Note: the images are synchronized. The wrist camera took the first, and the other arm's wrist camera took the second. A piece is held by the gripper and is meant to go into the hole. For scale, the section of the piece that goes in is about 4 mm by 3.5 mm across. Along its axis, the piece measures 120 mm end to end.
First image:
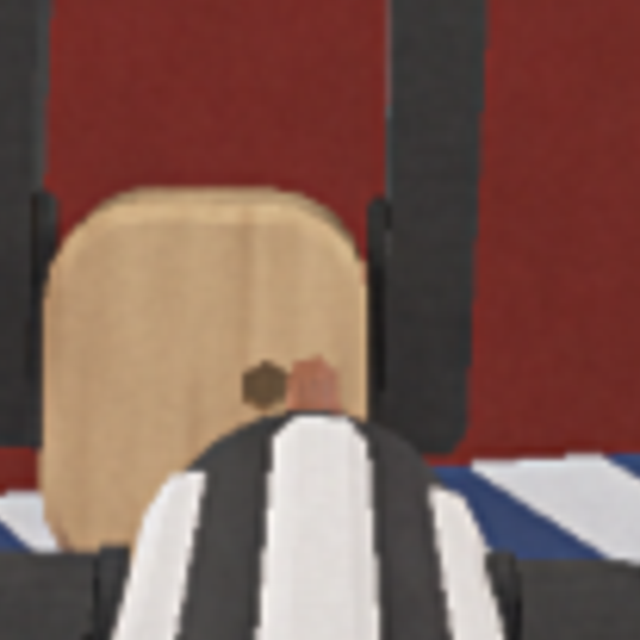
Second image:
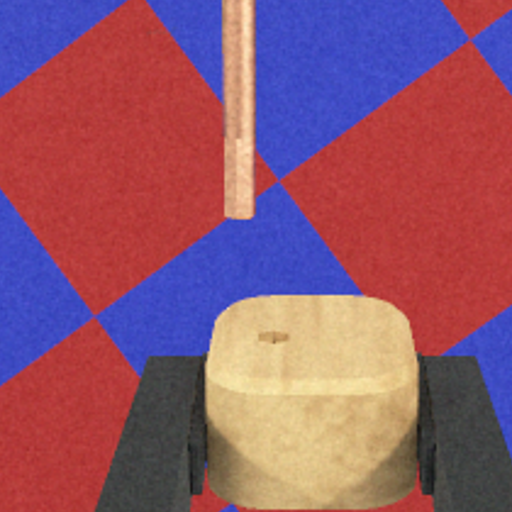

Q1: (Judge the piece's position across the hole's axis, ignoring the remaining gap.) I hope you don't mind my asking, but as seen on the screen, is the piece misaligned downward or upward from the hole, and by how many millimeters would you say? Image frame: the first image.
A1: Upward, 2.9 mm

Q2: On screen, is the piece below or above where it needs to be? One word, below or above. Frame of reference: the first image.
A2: above

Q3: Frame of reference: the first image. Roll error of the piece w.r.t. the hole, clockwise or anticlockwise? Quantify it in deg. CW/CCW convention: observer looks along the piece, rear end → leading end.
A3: Can't tell exactly from this view: probably between 25° clockwise and 5° anticlockwise. I'd look again from closer, or from another side.

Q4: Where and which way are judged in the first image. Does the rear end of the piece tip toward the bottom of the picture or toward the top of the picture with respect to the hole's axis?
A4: Down

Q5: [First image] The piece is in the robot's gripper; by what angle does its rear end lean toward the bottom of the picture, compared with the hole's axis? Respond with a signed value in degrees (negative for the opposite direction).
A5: 2

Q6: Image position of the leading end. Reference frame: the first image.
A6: (313, 380)

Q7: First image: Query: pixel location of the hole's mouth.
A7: (266, 387)

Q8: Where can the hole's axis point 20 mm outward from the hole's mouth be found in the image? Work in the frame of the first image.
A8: (261, 424)

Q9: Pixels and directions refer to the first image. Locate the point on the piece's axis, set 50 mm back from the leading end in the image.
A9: (309, 529)

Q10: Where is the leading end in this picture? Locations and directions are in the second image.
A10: (240, 216)

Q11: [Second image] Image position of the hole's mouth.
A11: (273, 337)

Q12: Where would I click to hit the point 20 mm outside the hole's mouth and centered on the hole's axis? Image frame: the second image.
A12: (272, 184)

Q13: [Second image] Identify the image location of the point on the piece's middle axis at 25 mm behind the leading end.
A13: (238, 11)

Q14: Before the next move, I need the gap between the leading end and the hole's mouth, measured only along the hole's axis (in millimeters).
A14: 16.7 mm

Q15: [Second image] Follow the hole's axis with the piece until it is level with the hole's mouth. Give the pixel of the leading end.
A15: (242, 345)

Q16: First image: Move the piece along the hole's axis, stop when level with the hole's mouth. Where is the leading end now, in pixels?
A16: (313, 351)
